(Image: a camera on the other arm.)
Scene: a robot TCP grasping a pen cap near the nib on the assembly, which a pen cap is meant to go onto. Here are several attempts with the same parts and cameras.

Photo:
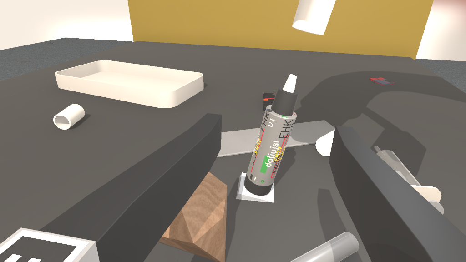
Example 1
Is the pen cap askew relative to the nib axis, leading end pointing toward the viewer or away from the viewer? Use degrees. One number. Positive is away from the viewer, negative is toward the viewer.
0.0

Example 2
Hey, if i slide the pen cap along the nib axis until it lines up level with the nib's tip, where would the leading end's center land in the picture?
(292, 75)

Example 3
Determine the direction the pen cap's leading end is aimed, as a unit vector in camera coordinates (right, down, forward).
[-0.21, 0.86, 0.46]

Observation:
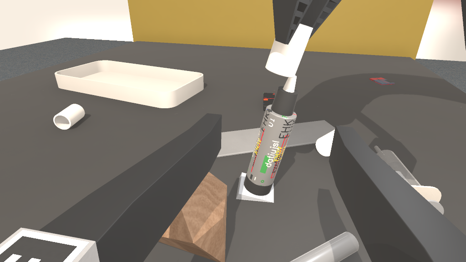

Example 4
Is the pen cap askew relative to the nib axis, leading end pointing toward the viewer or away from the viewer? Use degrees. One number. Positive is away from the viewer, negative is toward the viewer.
-3.0

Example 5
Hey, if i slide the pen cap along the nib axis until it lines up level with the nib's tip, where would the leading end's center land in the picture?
(279, 73)

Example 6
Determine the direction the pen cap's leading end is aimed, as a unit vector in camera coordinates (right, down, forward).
[-0.27, 0.87, 0.42]
